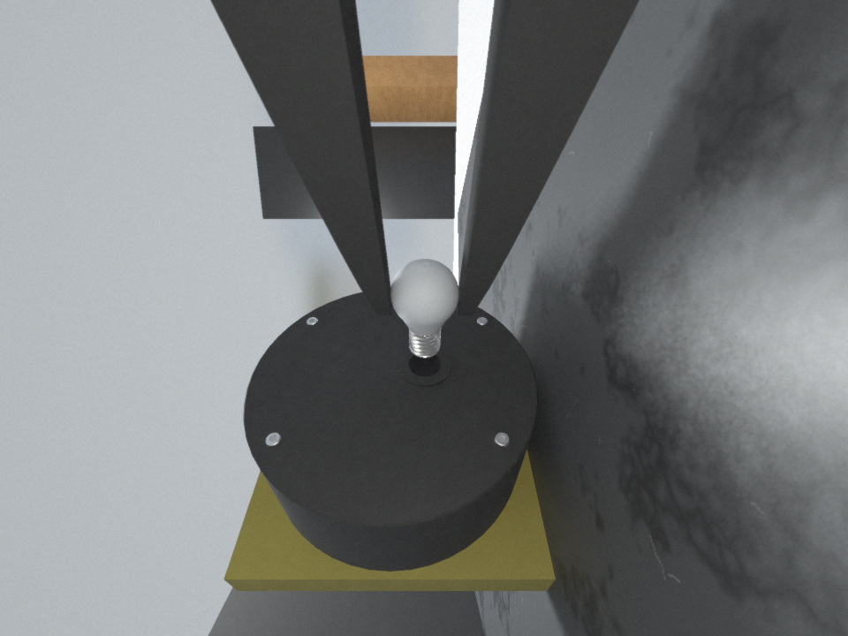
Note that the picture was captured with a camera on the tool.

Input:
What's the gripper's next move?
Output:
It's lined up and straight, so push it straight in.
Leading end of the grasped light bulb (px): [424, 347]
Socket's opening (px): [424, 363]
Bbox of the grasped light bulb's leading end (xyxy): [409, 336, 439, 358]
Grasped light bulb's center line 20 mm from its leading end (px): [424, 307]
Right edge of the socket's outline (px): [441, 363]
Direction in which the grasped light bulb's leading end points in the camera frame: [0.00, 0.75, 0.66]
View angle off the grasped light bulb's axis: 43.9°
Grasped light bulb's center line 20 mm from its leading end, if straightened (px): [424, 307]
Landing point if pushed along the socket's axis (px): [424, 363]
